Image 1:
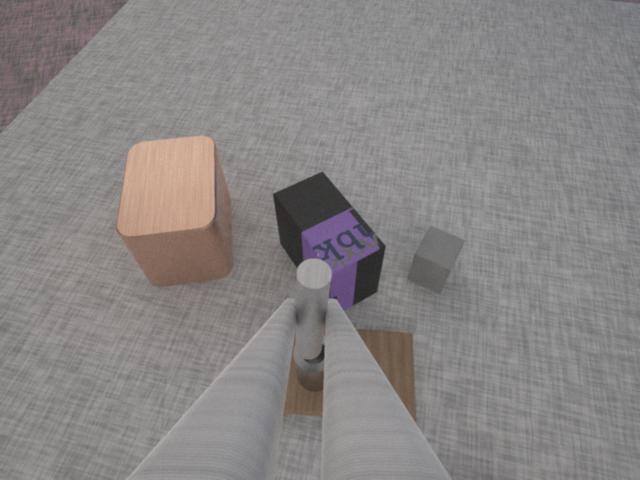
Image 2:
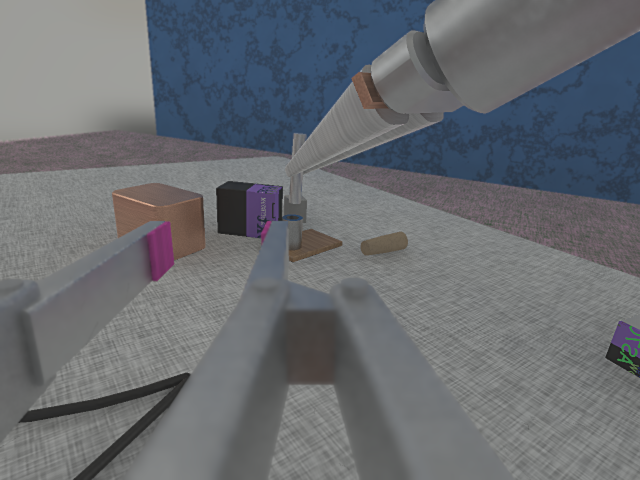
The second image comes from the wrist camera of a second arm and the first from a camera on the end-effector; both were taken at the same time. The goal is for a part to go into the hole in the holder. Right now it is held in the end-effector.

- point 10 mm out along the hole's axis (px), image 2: [293, 204]
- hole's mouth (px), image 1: [314, 352]
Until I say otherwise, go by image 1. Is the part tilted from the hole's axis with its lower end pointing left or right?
left
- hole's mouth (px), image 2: [292, 217]
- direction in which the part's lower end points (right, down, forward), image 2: [-0.10, 0.94, 0.32]
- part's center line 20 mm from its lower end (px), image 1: [310, 322]
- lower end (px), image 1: [308, 346]
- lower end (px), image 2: [294, 202]
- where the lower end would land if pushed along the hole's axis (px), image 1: [309, 360]
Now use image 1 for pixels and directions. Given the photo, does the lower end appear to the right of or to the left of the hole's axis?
left
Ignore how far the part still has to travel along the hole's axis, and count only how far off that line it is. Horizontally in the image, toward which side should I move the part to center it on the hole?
The right.
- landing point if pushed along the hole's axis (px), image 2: [294, 219]
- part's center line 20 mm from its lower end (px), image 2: [296, 175]
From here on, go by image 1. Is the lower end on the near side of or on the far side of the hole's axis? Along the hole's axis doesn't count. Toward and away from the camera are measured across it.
near side
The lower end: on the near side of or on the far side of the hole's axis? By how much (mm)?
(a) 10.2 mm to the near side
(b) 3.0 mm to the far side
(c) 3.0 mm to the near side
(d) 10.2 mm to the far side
c
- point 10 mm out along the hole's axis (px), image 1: [313, 341]
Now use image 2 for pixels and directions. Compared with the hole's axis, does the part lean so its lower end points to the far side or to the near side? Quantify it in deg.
3° to the near side
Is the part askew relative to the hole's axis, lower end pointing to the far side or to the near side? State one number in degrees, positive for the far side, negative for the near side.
-3
